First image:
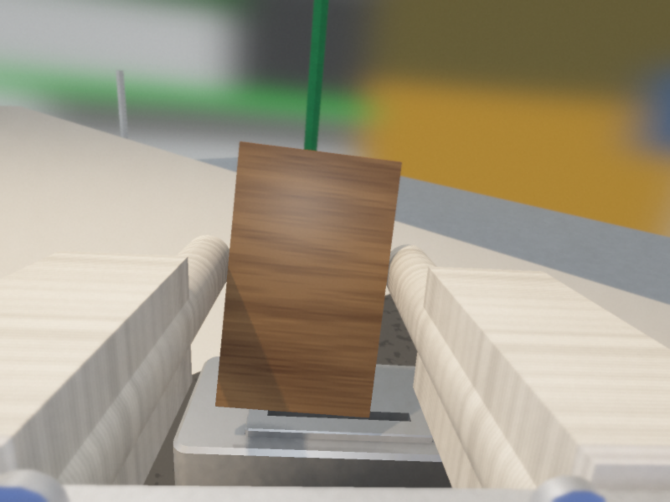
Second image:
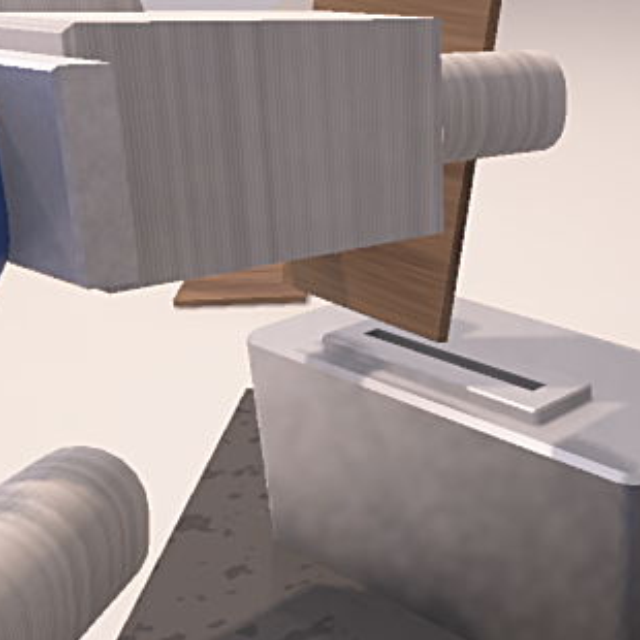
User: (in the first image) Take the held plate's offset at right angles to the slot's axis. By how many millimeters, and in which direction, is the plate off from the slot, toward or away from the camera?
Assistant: 8.9 mm toward the camera
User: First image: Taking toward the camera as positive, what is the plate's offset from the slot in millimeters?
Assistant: 8.9 mm
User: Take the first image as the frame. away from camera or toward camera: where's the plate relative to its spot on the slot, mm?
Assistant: toward camera, 8.9 mm
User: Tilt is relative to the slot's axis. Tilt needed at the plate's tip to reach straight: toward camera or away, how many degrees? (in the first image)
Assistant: Away, 15°
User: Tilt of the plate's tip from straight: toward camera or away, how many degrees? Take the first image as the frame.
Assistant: Toward, 15°
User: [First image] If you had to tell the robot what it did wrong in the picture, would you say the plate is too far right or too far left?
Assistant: I'd say it's too far left.
